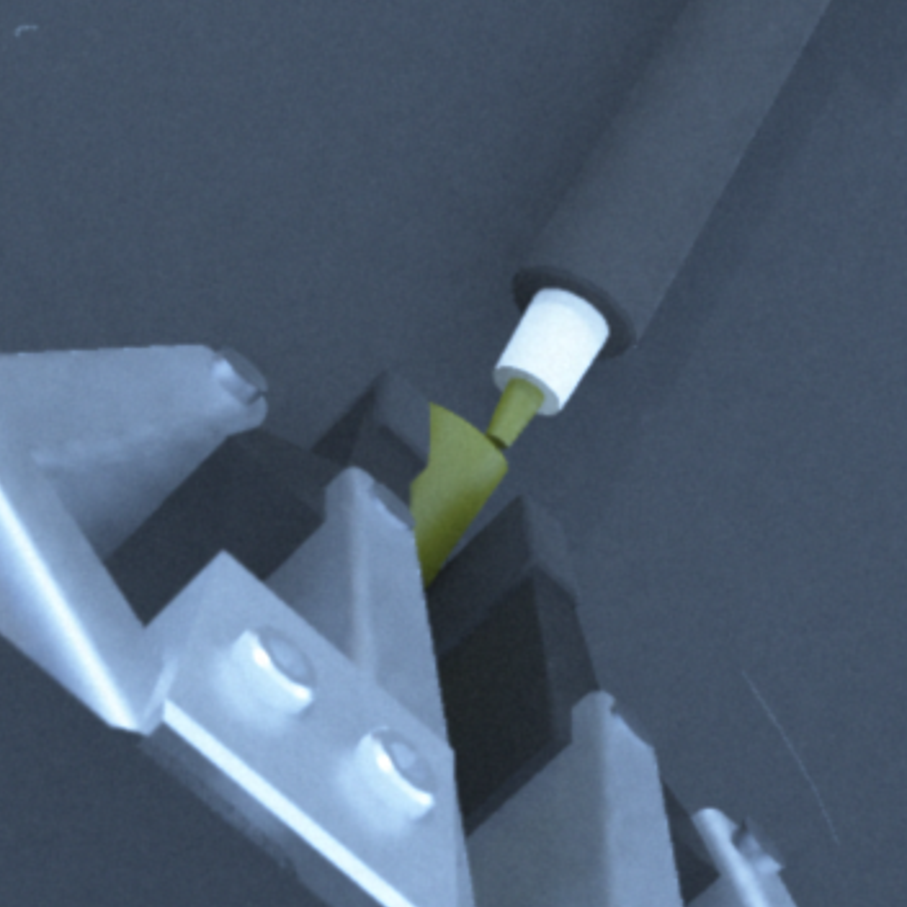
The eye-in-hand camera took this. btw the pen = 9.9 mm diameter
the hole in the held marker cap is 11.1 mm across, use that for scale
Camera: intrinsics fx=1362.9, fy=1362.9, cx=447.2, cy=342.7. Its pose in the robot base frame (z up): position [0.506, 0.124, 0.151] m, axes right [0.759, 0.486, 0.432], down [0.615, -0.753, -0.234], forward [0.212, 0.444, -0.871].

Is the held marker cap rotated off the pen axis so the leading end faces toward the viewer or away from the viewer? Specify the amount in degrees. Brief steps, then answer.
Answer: If it were straight, the held marker cap would be seen about 67° from end-on
It's seen about 75° from end-on
Its back end leans 75 - 67 = 8° away from the viewer, so its leading end points toward the viewer
Answer: toward, 8°

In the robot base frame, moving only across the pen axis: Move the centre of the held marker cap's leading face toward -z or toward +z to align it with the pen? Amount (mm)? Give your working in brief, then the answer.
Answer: Move to the right ≈ 3.9 mm, along [0.96, 0.00, 0.30]
Move away from the viewer ≈ 1.3 mm, along [0.30, 0.00, -0.96]
z: 3.9 × 0.3 + 1.3 × -0.96 = -0.1 mm
Answer: -z, 0.1 mm

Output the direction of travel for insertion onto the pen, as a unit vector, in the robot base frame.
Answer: [0.00, 1.00, 0.00]

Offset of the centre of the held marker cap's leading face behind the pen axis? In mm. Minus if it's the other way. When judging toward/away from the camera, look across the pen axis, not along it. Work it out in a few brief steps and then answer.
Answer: Leading end at [459, 435], pen at [495, 442]
Gap along the axis ≈ 2.2 mm
Pushed straight on, it lands at [468, 420]
Its miss has a component of 4.6 px toward the viewer
Scale that way ≈ 3.58 px/mm
Offset = 4.6 / 3.58 = 1.3 mm
Answer: -1.3

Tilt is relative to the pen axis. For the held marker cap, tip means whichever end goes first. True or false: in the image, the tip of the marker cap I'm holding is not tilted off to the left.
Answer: True

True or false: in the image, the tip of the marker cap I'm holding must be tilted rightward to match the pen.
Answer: False

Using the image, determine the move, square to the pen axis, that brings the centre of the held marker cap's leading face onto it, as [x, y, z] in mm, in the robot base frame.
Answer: [4.1, 0.0, -0.1]

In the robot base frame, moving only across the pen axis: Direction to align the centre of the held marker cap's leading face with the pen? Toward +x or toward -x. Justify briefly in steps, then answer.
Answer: Move to the right ≈ 3.9 mm, along [0.96, 0.00, 0.30]
Move away from the viewer ≈ 1.3 mm, along [0.30, 0.00, -0.96]
x: 3.9 × 0.96 + 1.3 × 0.3 = 4.1 mm
Answer: +x
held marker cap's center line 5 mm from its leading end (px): [434, 471]
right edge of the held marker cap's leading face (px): [507, 469]
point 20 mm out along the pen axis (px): [408, 588]
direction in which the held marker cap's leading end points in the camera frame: [0.56, -0.77, 0.31]
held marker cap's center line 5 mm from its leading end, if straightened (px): [437, 471]
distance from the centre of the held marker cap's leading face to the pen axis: 4.1 mm
